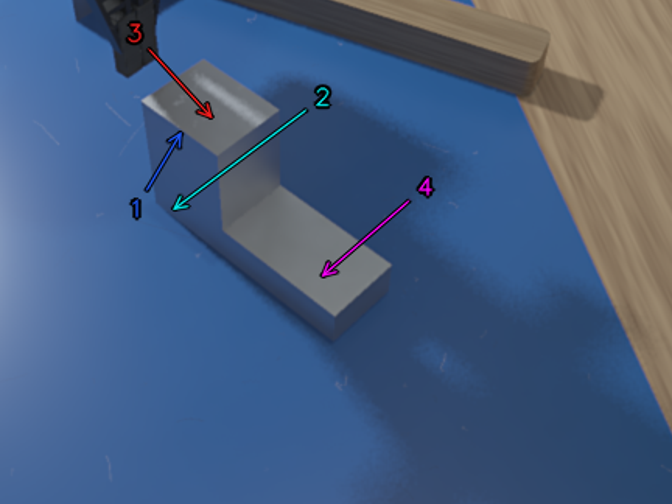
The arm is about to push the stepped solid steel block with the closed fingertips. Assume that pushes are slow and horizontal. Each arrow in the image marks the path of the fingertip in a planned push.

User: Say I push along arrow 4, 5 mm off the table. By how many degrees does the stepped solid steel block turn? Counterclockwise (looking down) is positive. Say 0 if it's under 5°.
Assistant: -23
